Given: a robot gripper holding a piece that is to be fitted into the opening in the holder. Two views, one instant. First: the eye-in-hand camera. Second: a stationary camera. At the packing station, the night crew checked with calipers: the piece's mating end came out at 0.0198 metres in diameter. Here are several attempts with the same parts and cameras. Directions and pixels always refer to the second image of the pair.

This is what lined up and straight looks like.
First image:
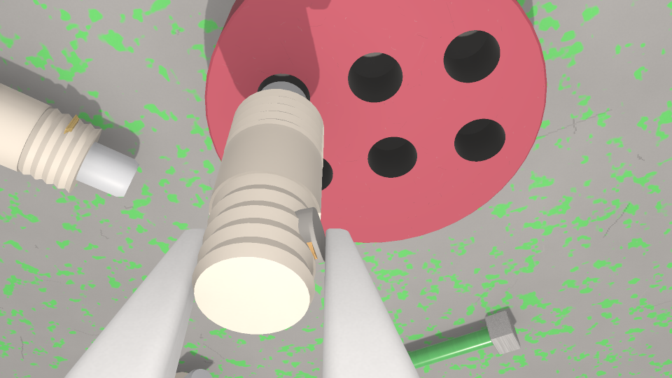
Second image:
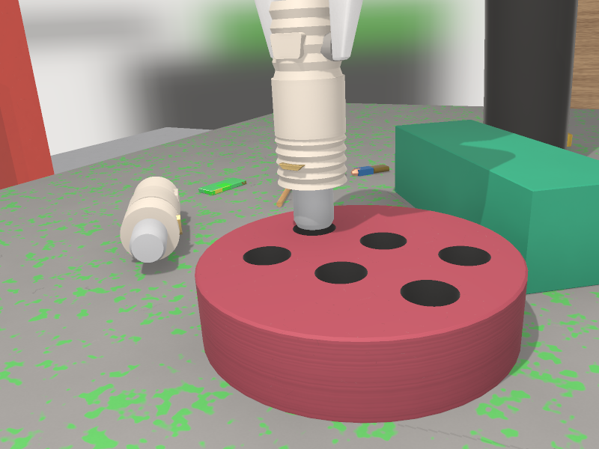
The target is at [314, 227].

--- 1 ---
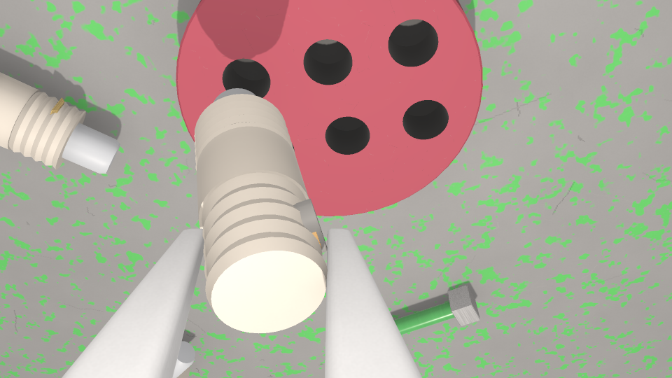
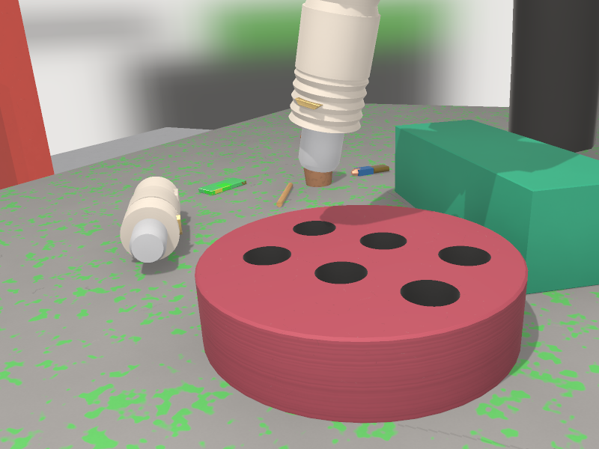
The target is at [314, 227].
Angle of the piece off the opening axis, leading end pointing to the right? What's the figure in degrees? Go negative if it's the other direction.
-10
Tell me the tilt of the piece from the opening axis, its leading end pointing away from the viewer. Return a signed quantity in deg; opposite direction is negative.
+8
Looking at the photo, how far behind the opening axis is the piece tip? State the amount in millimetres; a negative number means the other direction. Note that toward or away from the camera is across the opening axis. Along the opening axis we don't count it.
+2.3
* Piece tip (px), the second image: [318, 165]

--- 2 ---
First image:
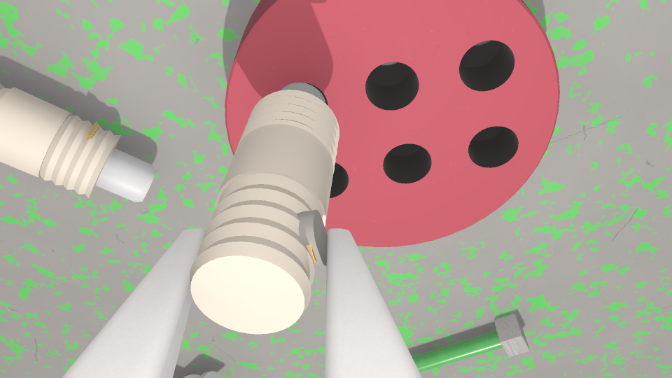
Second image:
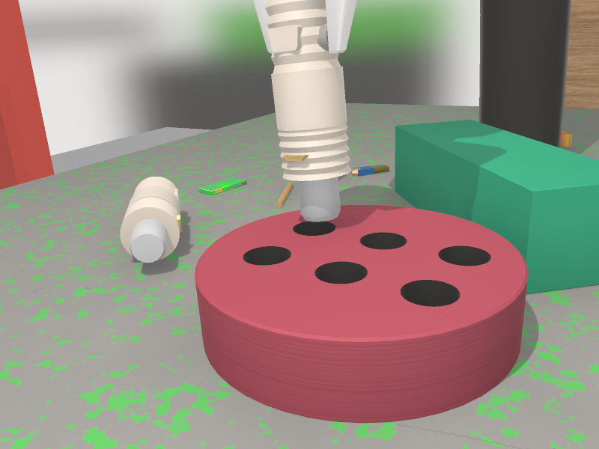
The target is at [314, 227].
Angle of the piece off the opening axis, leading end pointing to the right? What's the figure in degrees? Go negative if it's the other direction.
+3
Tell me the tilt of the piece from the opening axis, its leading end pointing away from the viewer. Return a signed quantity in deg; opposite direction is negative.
-4
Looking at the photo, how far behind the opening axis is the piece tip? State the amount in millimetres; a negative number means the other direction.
+2.7
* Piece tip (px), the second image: [321, 216]

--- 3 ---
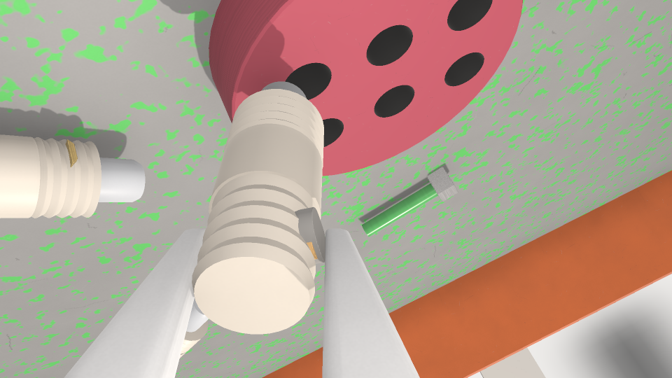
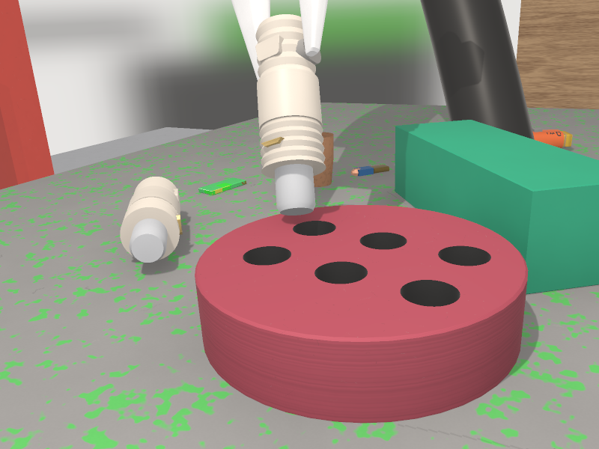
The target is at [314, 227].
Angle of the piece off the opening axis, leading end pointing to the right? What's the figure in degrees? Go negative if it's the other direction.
+1
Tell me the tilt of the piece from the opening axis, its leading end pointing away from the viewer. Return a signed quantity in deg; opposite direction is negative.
-31
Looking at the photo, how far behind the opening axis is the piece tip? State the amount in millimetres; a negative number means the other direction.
+9.6
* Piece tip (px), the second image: [296, 211]

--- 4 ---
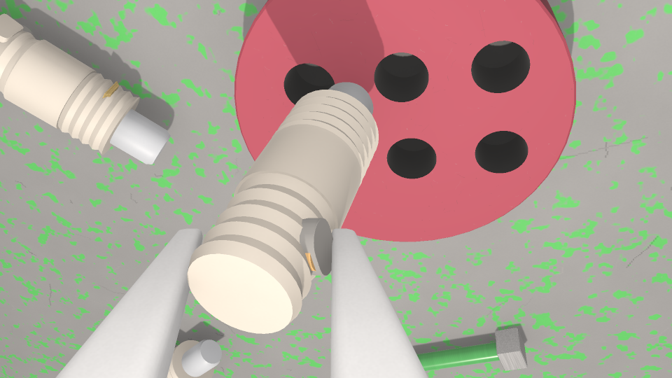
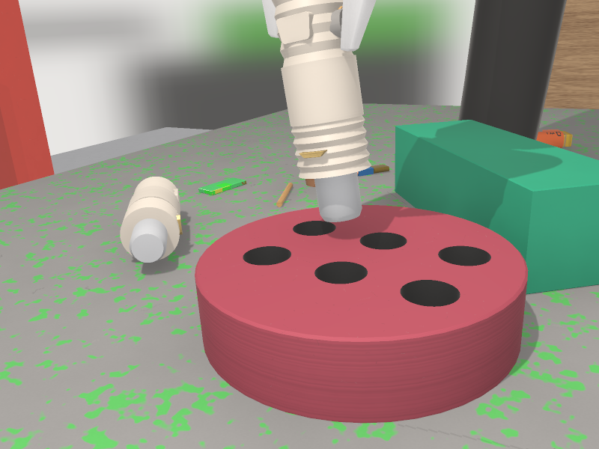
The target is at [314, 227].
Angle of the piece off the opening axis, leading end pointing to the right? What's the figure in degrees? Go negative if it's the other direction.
+7
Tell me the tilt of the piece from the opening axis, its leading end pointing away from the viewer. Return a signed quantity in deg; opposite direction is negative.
-6
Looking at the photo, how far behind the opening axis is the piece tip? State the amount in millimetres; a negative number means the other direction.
-12.1
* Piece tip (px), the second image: [341, 217]
